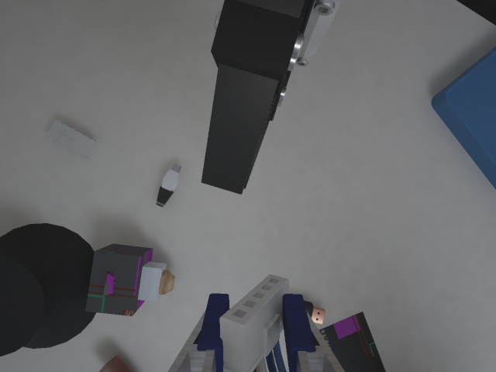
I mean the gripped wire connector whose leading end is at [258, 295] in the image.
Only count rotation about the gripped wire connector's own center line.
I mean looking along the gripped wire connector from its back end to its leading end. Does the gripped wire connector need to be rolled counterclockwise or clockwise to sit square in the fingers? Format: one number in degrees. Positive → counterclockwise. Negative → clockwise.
-30
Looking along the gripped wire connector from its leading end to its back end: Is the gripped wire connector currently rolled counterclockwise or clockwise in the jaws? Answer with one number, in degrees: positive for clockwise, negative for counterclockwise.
+30
